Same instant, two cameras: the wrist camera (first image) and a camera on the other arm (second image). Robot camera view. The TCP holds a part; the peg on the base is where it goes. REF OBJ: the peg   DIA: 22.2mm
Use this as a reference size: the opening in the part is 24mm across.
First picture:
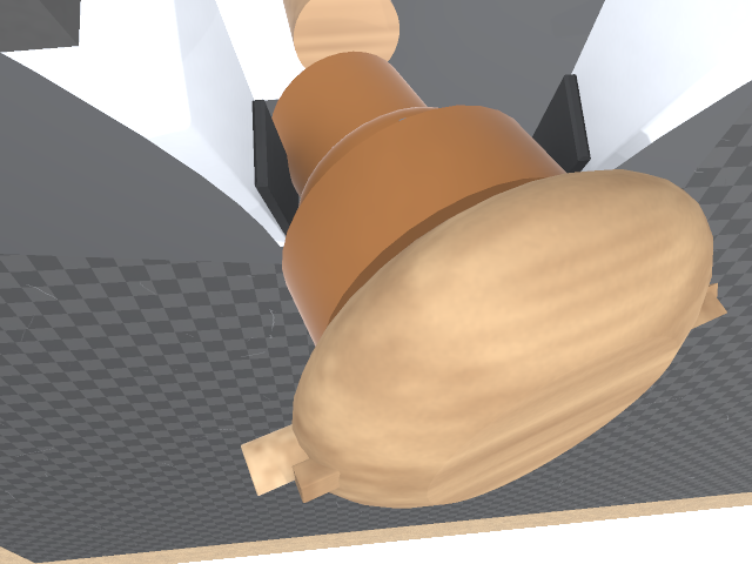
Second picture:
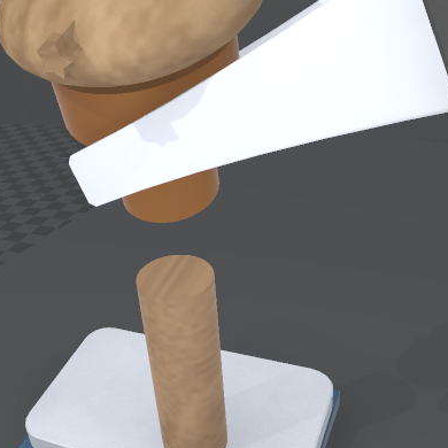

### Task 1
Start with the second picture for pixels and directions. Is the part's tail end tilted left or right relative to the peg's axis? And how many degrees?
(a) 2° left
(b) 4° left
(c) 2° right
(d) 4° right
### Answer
b
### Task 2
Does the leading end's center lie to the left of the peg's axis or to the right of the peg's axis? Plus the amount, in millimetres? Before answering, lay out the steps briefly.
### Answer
Leading end at [170, 189], peg at [174, 276]
Gap along the axis ≈ 24.3 mm
Pushed straight on, it lands at [179, 263]
Its miss has a component of 5.8 px right
Scale that way ≈ 3.5 px/mm
Offset = 5.8 / 3.5 = 1.7 mm
=> Right, 1.7 mm
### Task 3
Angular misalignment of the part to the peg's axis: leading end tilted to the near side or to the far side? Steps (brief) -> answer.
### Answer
If it were straight, the part would be seen about 62° from end-on
It's seen about 51° from end-on
Its tail end leans 62 - 51 = 11° to the near side, so its leading end points to the far side
=> Far side
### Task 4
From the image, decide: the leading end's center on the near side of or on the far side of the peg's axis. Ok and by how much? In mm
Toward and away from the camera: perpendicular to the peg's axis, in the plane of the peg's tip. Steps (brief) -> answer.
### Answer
The second picture: leading end at [170, 189], peg at [174, 276]
The first picture: leading end at [339, 119], peg at [347, 37]
Let g be the gap along the axis, d the offset away from the second picture's camera, and s the offset to the right in the second picture
s ≈ 1.6 mm
In the second picture it looks 23.4 mm out along the axis: 0.82 g + 0.58 d = 23.4
In the first picture it looks -6.3 mm across the axis (right is positive): -0.99 d - 0.12 s = -6.3
Solving: g = 24.2 mm, d = 6.2 mm
=> Far side, 6.2 mm
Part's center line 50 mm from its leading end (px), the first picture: [486, 332]
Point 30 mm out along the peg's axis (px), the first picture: [380, 130]
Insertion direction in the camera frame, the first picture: [-0.23, -0.78, 0.58]
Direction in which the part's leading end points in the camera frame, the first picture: [-0.43, -0.72, 0.54]
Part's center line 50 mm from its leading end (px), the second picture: [132, 13]
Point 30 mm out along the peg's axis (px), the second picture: [163, 182]
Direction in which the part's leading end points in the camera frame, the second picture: [0.23, 0.66, 0.71]
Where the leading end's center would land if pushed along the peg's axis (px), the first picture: [317, 44]
